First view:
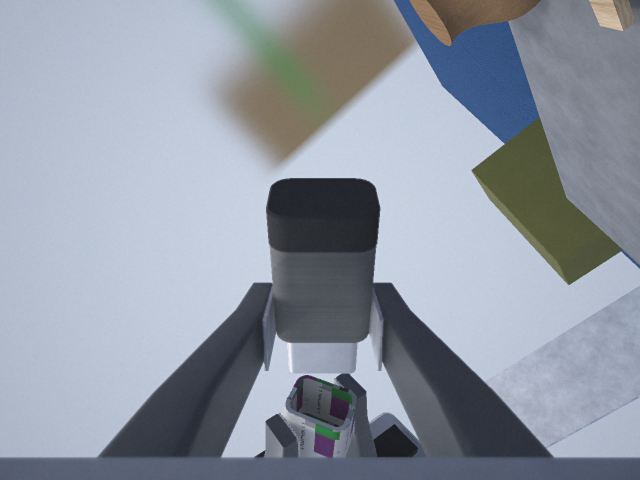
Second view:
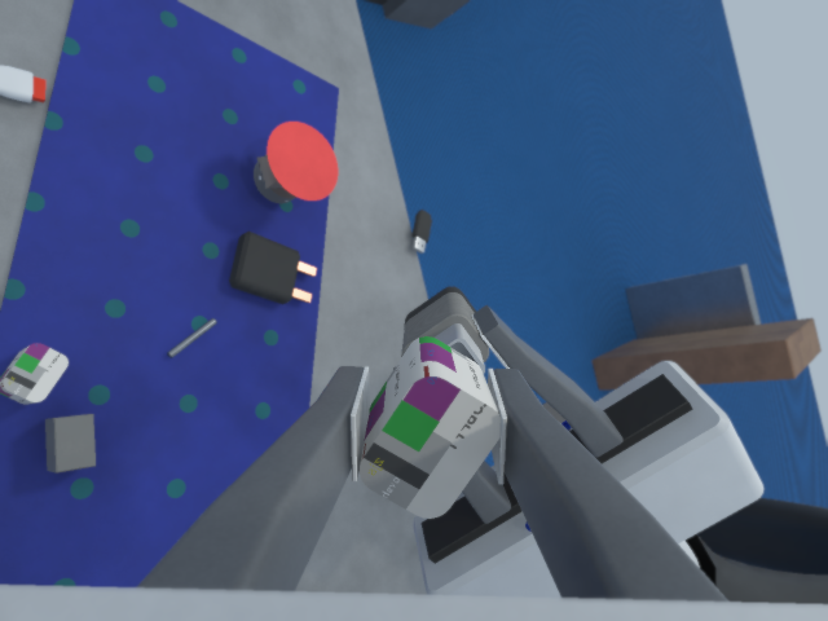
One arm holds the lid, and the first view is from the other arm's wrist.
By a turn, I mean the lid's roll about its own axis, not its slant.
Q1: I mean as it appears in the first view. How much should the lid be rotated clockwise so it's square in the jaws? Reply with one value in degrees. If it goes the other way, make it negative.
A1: +32
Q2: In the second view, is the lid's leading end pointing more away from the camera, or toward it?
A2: away
